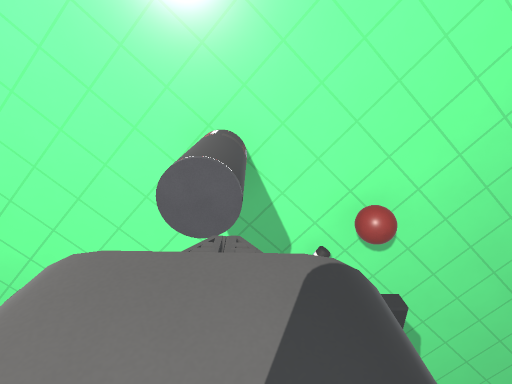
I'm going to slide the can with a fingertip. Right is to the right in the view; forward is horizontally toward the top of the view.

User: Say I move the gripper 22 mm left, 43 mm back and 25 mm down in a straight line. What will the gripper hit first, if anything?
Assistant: Nothing
